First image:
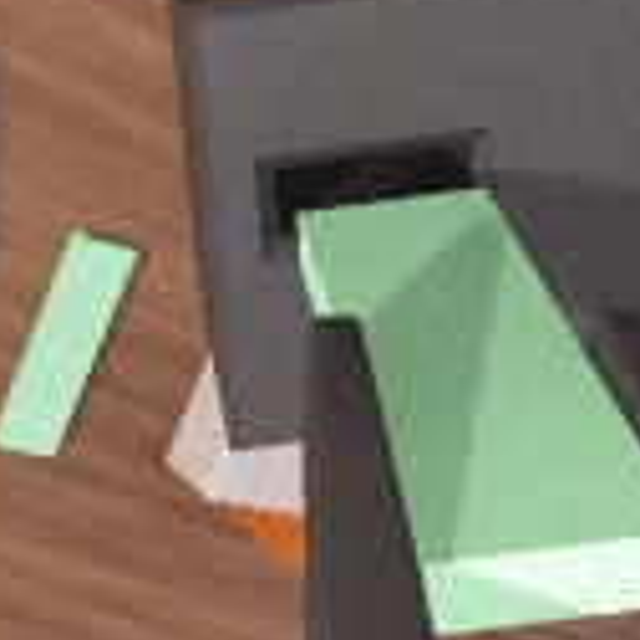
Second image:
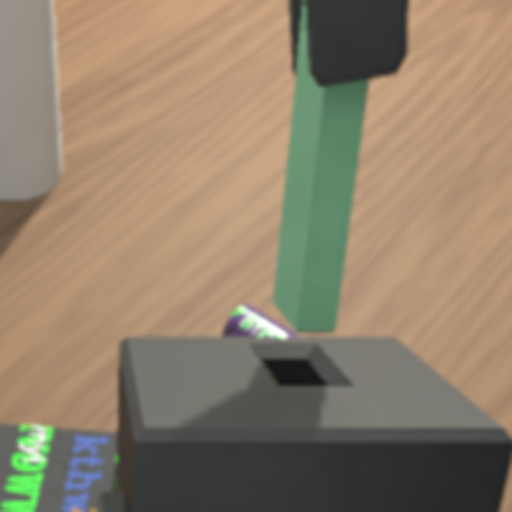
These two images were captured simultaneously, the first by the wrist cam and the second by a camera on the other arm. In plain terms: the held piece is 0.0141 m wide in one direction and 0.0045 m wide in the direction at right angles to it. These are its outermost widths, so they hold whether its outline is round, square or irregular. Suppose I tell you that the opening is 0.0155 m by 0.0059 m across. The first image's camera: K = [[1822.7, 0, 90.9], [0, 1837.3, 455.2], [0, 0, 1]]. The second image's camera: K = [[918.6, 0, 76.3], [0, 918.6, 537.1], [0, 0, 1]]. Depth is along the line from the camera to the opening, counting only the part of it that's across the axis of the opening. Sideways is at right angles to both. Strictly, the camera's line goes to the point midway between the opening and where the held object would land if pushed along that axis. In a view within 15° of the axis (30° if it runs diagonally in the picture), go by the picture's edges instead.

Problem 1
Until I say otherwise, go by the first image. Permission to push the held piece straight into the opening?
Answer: Yes. It's lined up and straight, so slide it straight in.
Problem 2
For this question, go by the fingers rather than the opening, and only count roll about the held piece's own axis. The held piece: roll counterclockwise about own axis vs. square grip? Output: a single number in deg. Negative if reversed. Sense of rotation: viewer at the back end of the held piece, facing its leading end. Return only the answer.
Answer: 7
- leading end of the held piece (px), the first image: (391, 227)
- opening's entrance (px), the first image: (377, 198)
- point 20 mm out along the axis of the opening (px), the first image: (425, 308)
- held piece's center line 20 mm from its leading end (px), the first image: (445, 344)
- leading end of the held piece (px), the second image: (301, 318)
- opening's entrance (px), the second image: (297, 362)
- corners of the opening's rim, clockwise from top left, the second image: (262, 346), (307, 346), (337, 382), (286, 382)
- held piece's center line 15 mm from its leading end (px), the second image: (317, 185)
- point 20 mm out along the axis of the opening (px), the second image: (317, 189)
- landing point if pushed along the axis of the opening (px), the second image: (296, 363)
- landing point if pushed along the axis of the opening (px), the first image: (379, 199)
